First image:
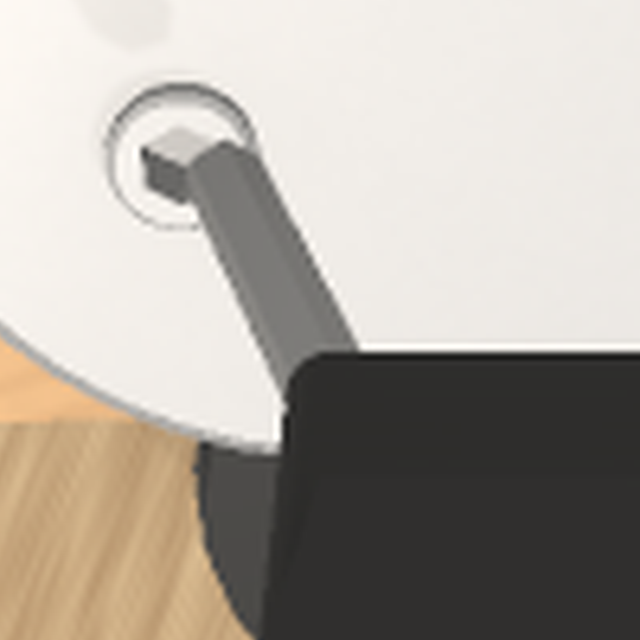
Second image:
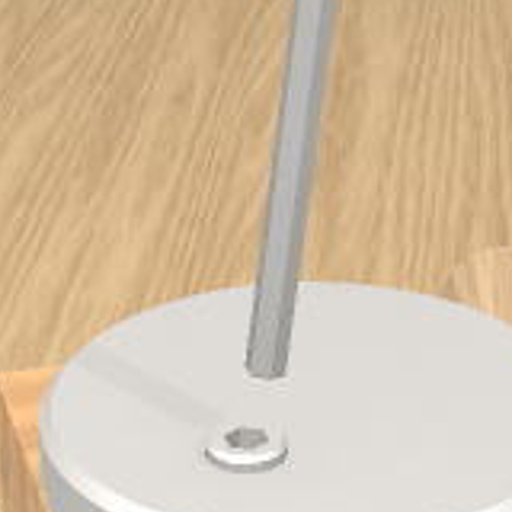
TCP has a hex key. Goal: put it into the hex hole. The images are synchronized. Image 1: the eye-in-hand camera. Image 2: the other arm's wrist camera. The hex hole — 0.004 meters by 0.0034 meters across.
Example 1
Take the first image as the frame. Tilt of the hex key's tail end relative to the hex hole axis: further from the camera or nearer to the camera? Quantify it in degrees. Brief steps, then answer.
Tip at (224, 175)
20 mm back along its center line: (299, 330)
If it were straight, that would be at (215, 392)
The difference has a component of 60.6 px nearer to the camera
At about 23.27 px/mm, that's 60.6 / 23.27 = 2.6 mm
Its tail end leans asin(2.6 / 20) = 7° that way, so its tip points further from the camera
=> 7° nearer

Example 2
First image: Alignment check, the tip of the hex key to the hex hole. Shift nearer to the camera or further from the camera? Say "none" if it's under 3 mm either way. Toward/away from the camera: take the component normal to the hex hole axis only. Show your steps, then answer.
The first image: tip at (224, 175), hex hole at (181, 165)
The second image: tip at (264, 373), hex hole at (246, 438)
Let g be the gap along the axis, d the offset away from the first image's camera, and s the offset to the right in the first image
s ≈ 1.9 mm
In the first image it looks 0.3 mm out along the axis: 0.42 g + 0.91 d - 0.01 s = 0.3
In the second image it looks 5.3 mm out along the axis: 0.87 g - 0.49 d + 0.08 s = 5.3
Solving: g = 4.9 mm, d = -1.9 mm
=> none

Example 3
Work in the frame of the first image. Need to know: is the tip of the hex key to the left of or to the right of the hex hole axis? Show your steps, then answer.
Tip at (224, 175), hex hole at (181, 165)
Gap along the axis ≈ 4.9 mm
Pushed straight in, it lands at (226, 129)
Its miss has a component of 43.1 px to the right
Scale that way ≈ 22.5 px/mm
Offset = 43.1 / 22.5 = 1.9 mm
=> Right

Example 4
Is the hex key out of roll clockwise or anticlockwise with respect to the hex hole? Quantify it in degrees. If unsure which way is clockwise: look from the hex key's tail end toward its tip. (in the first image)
1° clockwise

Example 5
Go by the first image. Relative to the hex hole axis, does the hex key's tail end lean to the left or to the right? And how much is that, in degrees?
9° right
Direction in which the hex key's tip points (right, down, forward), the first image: [-0.21, -0.17, 0.96]
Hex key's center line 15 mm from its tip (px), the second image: (288, 199)
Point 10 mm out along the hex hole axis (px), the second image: (245, 330)
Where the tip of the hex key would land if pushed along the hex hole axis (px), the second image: (265, 425)

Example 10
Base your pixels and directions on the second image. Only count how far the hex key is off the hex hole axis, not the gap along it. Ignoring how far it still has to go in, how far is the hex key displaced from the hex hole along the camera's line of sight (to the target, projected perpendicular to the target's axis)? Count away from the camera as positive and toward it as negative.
+2.2 mm

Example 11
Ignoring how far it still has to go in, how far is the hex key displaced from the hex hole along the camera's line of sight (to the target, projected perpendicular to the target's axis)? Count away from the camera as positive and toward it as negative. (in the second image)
+2.2 mm
